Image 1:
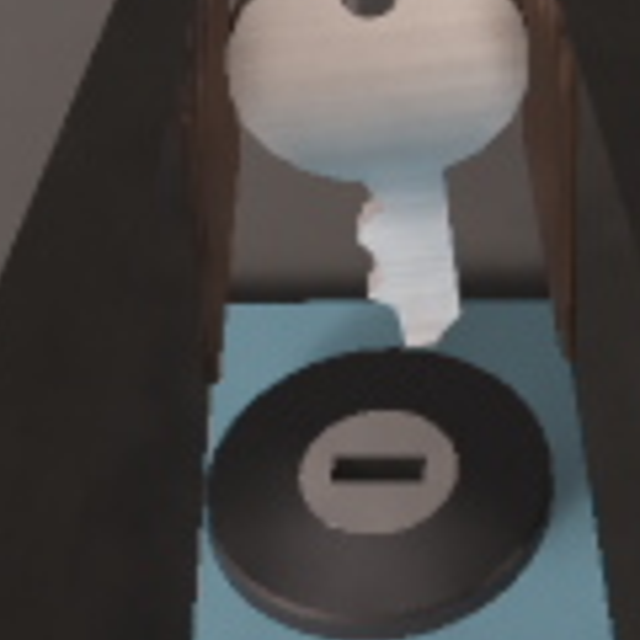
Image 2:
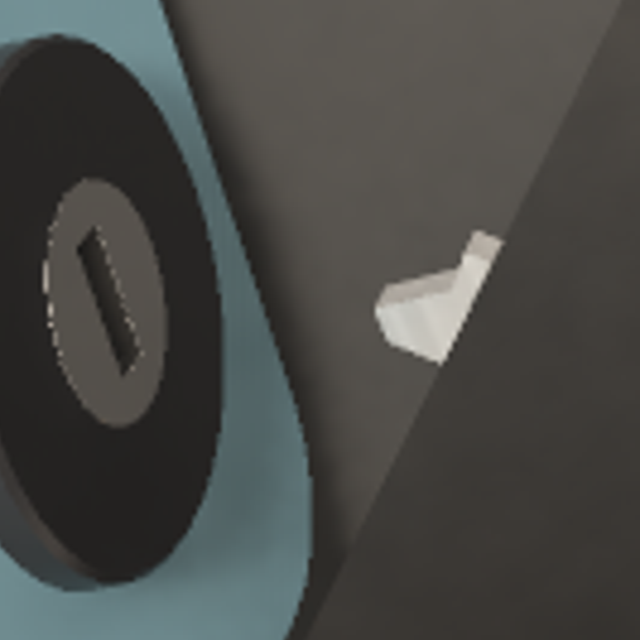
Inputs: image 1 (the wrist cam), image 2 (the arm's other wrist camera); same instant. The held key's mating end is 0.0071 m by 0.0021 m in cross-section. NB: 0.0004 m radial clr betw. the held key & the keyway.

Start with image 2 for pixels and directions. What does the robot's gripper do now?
Tilt the held key's tail end 5.6° away from the camera, pivoting on its tip. Twist it 6.5° clockwise, as seen from its tail end. Shift the held key 3.5 mm up in the image and 2.2 mm towards the camera. Then guide it straight in.
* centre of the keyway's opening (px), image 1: (378, 470)
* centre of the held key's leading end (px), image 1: (418, 335)
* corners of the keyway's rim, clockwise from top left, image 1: (333, 457), (426, 456), (423, 483), (329, 483)
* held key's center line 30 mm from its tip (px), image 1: (376, 41)
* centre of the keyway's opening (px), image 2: (108, 301)
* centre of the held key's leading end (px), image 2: (387, 314)
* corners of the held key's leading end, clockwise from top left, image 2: (386, 286), (400, 318), (388, 342), (374, 309)
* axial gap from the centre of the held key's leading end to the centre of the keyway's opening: 14.0 mm
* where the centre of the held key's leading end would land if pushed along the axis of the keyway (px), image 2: (136, 363)
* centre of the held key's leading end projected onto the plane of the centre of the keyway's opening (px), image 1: (427, 464)
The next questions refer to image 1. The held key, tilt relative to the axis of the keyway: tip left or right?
right
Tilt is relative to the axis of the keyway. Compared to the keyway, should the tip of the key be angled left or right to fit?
Left.
